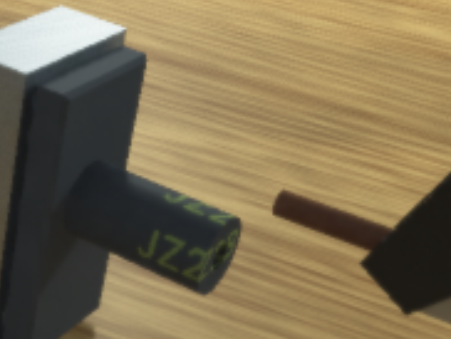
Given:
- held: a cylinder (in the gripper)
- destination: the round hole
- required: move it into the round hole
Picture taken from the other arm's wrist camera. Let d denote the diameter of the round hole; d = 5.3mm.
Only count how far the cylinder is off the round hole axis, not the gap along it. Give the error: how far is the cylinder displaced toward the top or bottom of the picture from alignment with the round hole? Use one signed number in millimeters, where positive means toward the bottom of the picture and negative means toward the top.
-12.1 mm
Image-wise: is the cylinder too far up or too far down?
Too far up
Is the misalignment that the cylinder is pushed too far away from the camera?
No
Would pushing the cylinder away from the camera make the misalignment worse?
No
